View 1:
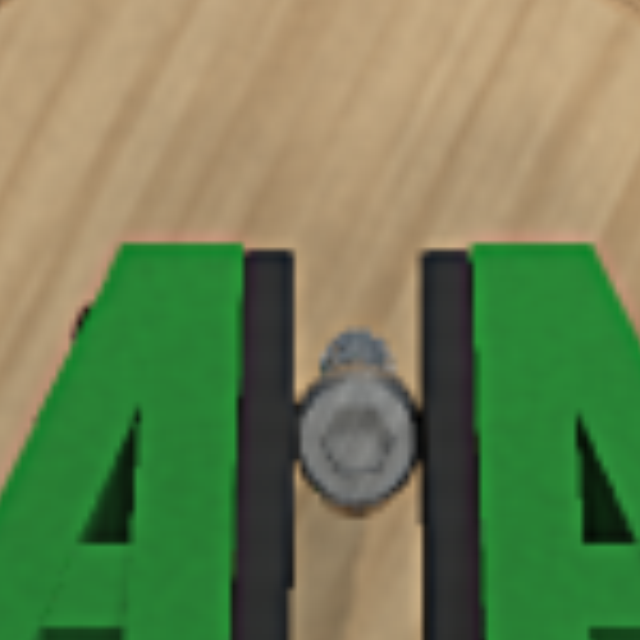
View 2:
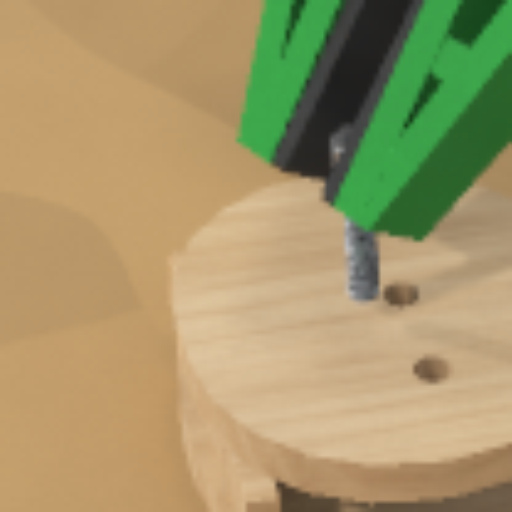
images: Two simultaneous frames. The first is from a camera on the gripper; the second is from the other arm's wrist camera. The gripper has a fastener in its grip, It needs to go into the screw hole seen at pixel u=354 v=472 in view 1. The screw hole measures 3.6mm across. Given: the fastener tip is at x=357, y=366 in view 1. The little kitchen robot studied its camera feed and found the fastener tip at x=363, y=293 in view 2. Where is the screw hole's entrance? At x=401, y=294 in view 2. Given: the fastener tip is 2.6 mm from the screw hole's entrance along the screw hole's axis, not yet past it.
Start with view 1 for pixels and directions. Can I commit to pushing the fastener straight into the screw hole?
No. Tilt the fastener's back end 4° toward the bottom of the picture, pivoting on its tip. Move the fastener 4.7 mm toward the bottom of the picture. Then push it straight in.
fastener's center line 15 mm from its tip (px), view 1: x=357, y=426
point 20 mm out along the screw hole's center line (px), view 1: x=352, y=607
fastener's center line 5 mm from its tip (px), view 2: x=361, y=252
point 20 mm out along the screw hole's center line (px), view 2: x=407, y=118
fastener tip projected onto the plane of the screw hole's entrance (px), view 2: x=363, y=314
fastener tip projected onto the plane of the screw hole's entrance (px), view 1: x=357, y=353
